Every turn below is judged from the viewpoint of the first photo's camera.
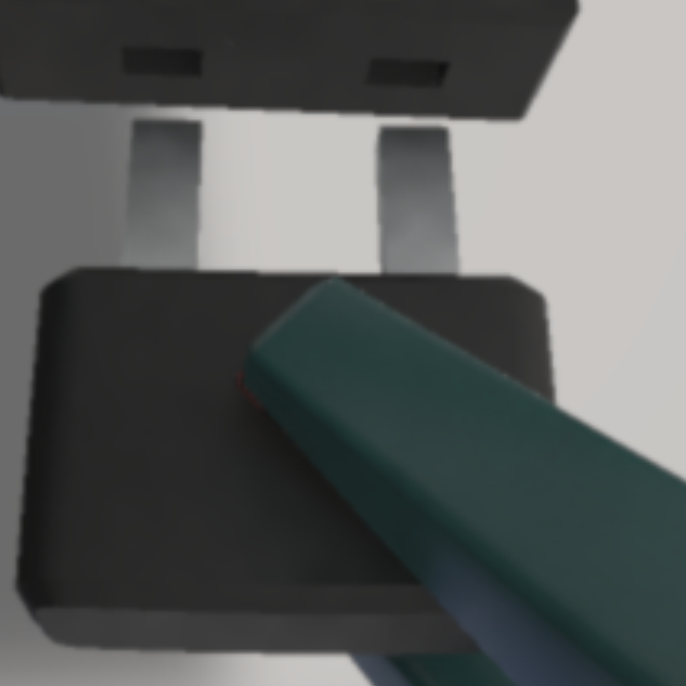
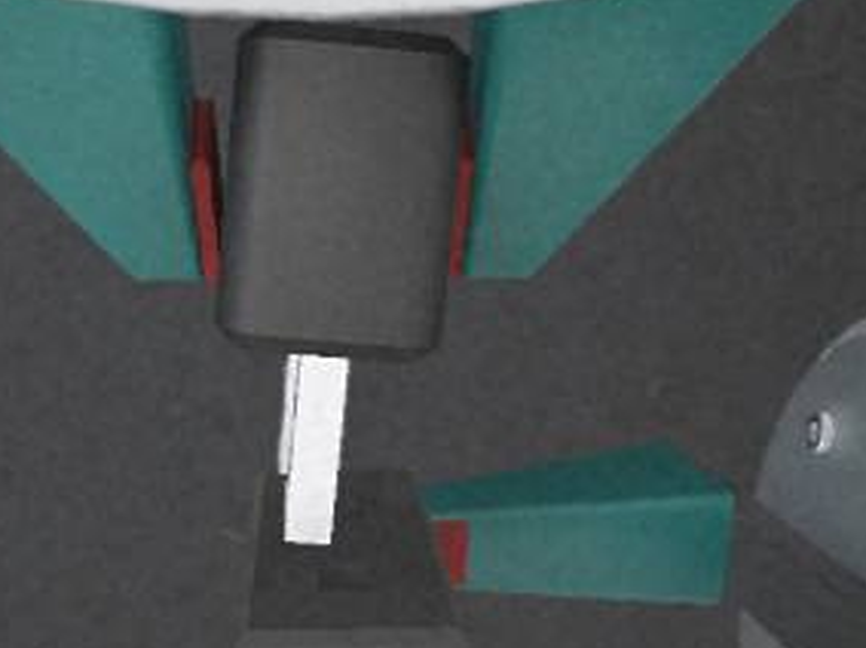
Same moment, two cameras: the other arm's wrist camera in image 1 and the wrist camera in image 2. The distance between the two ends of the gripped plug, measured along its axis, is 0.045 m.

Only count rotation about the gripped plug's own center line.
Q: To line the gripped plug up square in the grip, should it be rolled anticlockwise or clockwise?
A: clockwise
